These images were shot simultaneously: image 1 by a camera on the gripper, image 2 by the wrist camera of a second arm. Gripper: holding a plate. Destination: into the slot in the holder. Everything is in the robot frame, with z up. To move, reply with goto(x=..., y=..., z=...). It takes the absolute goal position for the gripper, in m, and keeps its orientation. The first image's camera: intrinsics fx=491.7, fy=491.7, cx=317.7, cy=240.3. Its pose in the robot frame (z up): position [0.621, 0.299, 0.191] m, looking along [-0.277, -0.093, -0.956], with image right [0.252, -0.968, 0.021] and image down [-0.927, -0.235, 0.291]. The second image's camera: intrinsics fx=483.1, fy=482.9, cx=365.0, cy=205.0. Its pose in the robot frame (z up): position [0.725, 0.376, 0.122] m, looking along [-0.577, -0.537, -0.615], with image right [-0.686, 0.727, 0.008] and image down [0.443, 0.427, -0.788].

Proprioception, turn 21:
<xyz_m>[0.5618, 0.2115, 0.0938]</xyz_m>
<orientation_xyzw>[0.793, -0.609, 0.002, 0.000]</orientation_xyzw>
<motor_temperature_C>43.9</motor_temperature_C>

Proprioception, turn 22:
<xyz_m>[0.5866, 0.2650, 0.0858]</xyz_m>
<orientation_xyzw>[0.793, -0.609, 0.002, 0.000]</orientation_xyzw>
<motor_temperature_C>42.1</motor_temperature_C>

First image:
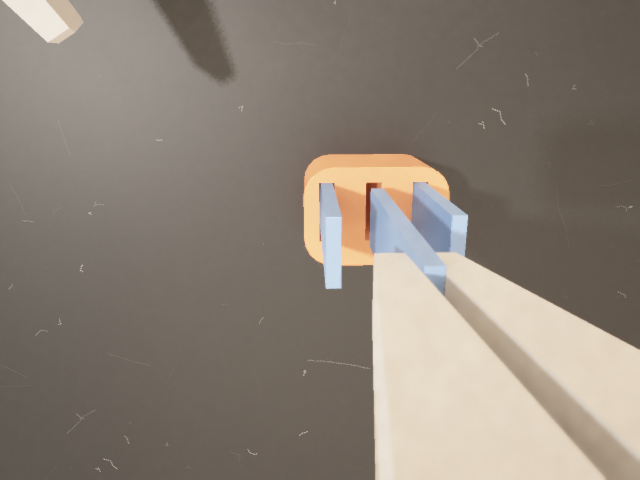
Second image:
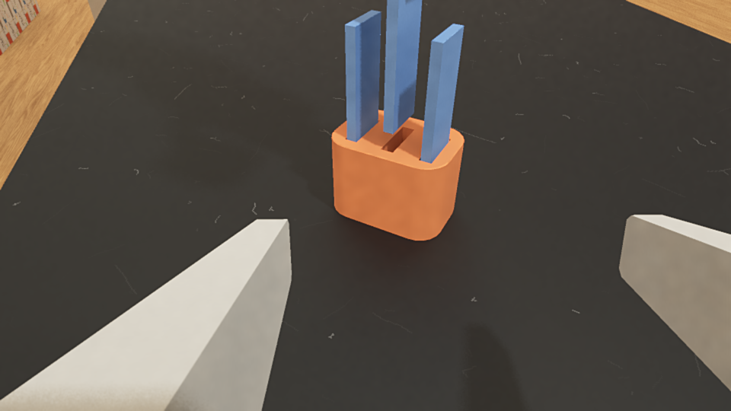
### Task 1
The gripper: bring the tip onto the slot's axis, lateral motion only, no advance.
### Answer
goto(x=0.5867, y=0.2650, z=0.0858)
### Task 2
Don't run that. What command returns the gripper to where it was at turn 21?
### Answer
goto(x=0.5618, y=0.2115, z=0.0938)
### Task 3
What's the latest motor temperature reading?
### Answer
42.1 C
